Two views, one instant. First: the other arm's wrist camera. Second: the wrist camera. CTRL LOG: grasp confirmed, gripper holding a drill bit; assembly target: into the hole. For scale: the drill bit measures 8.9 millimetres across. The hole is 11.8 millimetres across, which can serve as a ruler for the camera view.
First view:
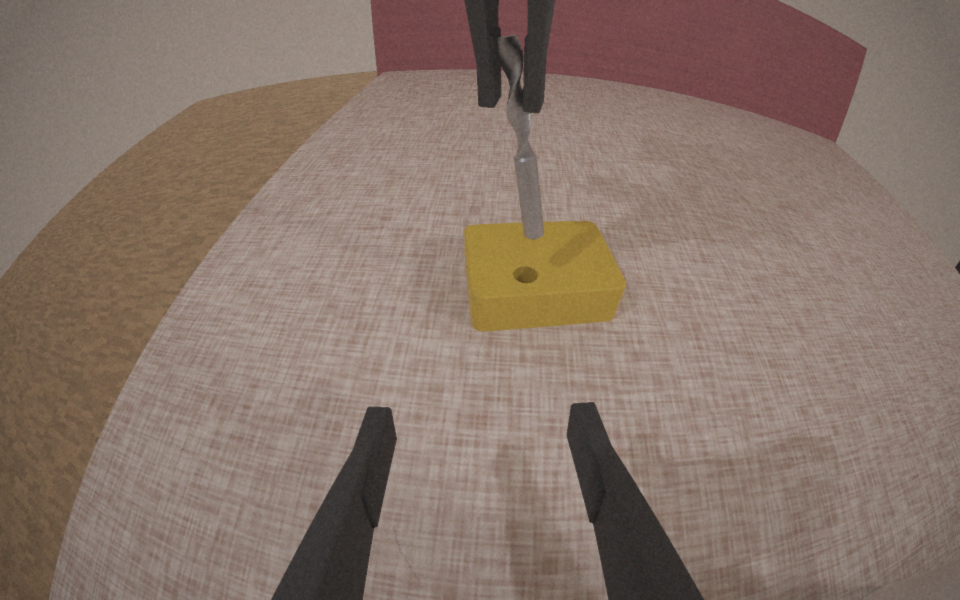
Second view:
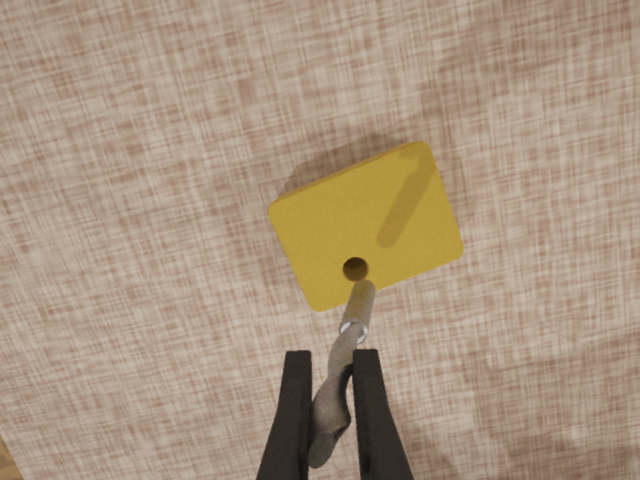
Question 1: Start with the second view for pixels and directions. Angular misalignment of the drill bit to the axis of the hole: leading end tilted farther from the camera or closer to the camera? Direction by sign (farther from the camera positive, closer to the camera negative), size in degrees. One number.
3
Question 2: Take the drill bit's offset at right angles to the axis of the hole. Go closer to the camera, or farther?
Closer.
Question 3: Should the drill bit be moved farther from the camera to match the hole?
No
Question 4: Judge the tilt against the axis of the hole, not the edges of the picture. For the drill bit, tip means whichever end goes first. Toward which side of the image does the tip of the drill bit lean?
Right
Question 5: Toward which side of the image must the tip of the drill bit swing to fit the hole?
Left
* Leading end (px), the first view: (534, 234)
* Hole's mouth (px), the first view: (525, 273)
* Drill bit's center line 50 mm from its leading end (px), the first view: (520, 124)
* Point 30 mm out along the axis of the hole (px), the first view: (531, 221)
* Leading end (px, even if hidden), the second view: (364, 289)
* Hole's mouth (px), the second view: (355, 269)
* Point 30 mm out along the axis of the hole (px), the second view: (361, 294)
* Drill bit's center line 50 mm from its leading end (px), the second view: (346, 355)
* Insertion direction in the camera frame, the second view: [-0.01, -0.24, 0.97]
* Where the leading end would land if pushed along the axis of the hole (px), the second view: (359, 270)
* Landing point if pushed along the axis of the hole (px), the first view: (529, 275)
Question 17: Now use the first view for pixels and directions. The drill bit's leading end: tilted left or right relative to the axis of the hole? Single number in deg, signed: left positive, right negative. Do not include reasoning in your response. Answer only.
-11
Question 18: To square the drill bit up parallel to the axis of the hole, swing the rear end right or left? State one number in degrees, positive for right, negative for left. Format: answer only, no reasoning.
11
